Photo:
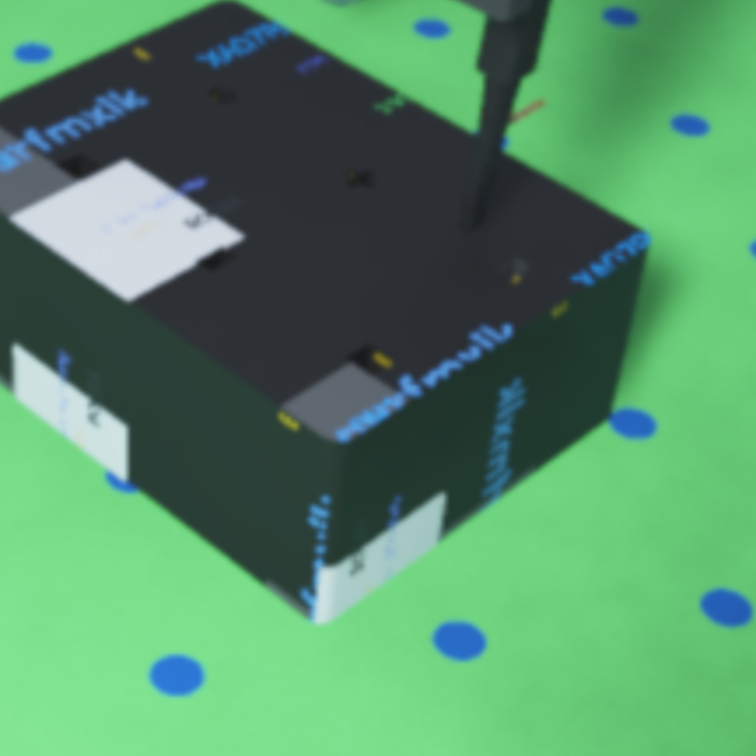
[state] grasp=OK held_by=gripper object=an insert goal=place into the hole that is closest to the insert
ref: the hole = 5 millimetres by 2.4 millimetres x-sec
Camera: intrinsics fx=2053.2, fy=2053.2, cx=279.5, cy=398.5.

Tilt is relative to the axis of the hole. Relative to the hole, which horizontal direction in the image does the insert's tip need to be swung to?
Right
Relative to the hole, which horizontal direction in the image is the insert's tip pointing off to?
Left
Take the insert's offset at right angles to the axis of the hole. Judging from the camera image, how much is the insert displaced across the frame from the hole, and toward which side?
6.9 mm toward the left
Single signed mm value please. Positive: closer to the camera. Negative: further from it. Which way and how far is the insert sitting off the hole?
-6.2
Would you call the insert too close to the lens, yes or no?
No
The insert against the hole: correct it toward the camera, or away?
toward the camera
